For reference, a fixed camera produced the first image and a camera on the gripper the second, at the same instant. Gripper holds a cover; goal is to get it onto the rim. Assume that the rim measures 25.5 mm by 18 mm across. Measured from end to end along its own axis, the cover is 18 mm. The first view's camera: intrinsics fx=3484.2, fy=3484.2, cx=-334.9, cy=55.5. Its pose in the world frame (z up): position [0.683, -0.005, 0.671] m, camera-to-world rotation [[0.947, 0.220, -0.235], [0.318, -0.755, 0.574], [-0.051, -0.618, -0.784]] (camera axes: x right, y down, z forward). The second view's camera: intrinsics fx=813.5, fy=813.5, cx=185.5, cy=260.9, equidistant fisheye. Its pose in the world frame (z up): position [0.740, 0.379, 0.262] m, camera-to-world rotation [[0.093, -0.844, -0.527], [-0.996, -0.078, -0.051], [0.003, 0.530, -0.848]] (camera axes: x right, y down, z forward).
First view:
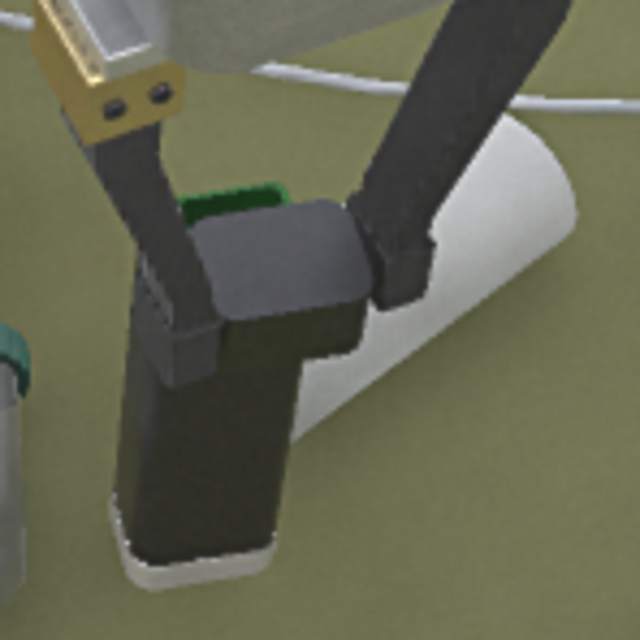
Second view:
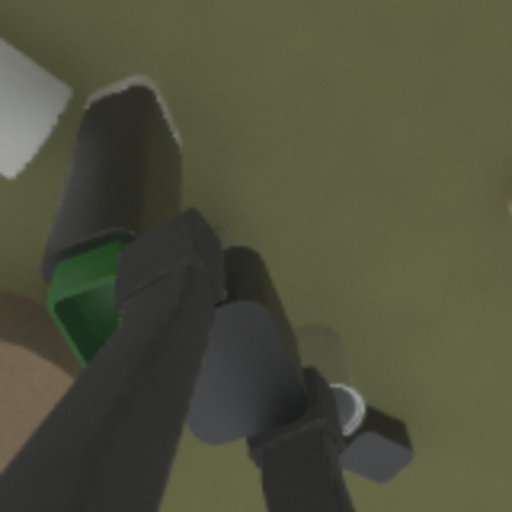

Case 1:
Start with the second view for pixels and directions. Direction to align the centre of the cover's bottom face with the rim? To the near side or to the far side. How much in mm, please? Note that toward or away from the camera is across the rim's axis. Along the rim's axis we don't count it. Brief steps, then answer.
The second view: leading end at (225, 318), rim at (106, 332)
The first view: leading end at (272, 314), rim at (231, 227)
Let g be the gap along the axis, d the offset away from the second view's camera, and s the offset to the right in the second view
s ≈ 24.0 mm
In the second view it looks -5.5 mm out along the axis: 0.61 g + 0.79 d - 0.09 s = -5.5
In the first view it looks 9.4 mm across the axis (right is positive): -1.0 d - 0.07 s = 9.4
Solving: g = 8.9 mm, d = -11.1 mm
So: Far side, 11.1 mm
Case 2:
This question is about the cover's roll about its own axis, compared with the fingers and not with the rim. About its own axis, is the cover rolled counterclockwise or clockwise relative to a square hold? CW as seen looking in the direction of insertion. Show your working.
Across its leading end, its midline runs from (172, 336) to (280, 300)
Square in the fingers, that would run from (177, 344) to (275, 291)
So it's rolled about 12° clockwise
So: Clockwise
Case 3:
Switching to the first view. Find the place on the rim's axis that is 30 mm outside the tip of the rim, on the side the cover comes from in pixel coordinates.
(243, 132)
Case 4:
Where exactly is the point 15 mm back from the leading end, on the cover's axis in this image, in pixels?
(279, 267)
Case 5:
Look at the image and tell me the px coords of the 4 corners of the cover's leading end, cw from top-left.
(176, 277), (334, 251), (369, 351), (207, 378)
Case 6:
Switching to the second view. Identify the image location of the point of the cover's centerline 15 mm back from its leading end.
(229, 367)
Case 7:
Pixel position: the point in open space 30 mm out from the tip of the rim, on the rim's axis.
(94, 430)
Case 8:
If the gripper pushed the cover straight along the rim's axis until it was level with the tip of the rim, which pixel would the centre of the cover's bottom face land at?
(223, 293)
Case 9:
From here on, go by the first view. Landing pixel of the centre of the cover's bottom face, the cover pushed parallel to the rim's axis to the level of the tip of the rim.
(268, 341)
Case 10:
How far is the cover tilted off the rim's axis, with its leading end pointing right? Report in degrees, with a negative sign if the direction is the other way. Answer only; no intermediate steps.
0
